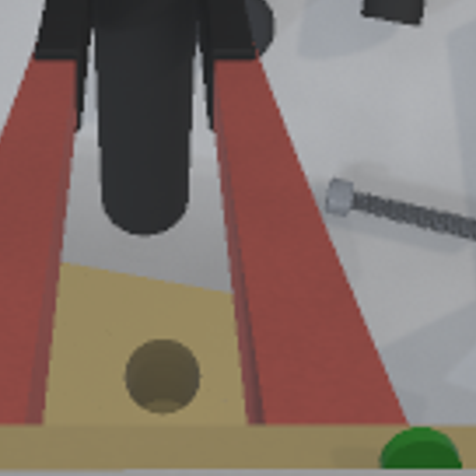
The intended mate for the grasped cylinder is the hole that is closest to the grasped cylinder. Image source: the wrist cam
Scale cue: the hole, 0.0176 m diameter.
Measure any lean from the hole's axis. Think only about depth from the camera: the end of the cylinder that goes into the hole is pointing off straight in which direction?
Toward the camera

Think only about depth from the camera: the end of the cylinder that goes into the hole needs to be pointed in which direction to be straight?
Away from the camera

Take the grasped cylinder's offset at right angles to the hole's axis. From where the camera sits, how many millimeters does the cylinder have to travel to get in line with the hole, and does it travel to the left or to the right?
3 mm, to the right

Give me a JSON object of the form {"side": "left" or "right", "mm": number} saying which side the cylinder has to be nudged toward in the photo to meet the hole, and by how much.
{"side": "right", "mm": 3}

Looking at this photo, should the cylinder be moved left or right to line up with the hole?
It should be moved right.
